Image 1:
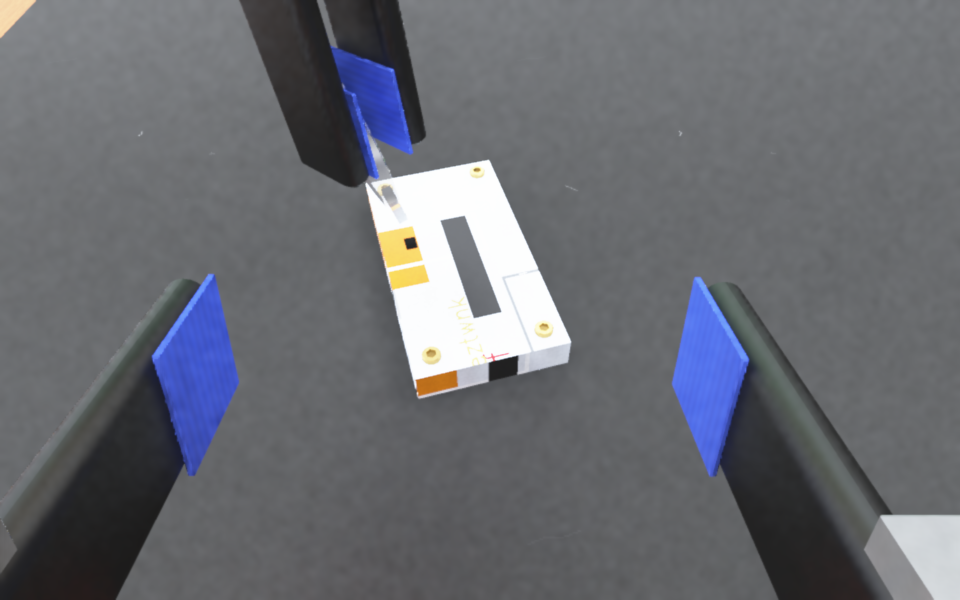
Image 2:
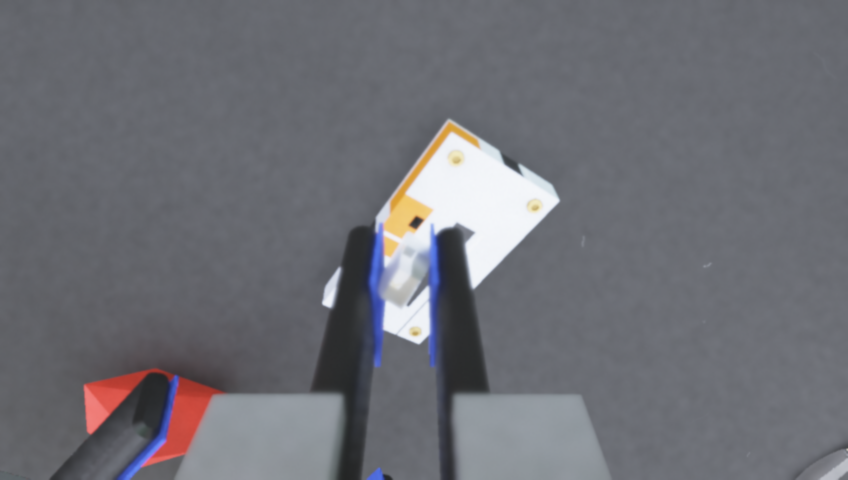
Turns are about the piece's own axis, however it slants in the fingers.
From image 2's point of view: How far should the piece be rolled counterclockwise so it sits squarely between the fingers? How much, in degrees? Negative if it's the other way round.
31

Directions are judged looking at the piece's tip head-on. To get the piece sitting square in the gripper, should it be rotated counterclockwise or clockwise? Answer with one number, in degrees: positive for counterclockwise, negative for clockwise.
-31

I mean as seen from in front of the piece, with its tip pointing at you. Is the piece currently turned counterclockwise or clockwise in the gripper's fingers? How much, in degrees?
counterclockwise, 31 degrees
